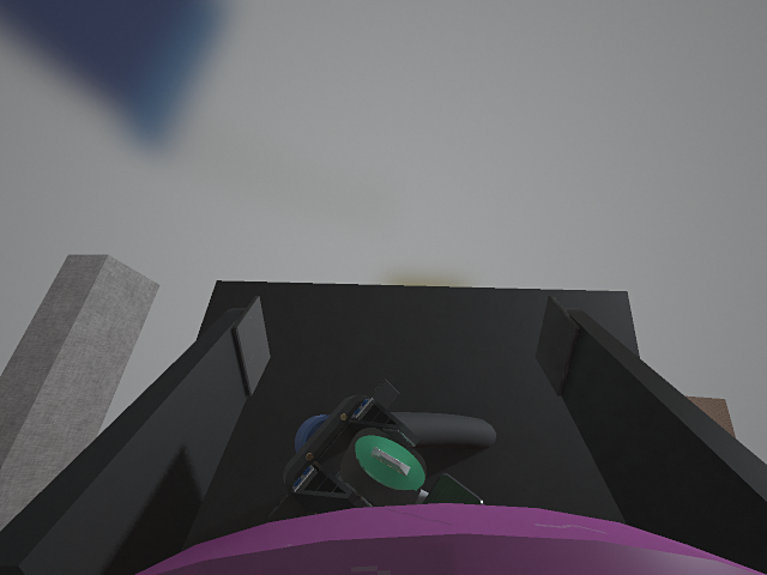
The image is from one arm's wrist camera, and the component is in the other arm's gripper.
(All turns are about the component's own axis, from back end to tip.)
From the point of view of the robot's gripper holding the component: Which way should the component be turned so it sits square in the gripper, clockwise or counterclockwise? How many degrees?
11° counterclockwise
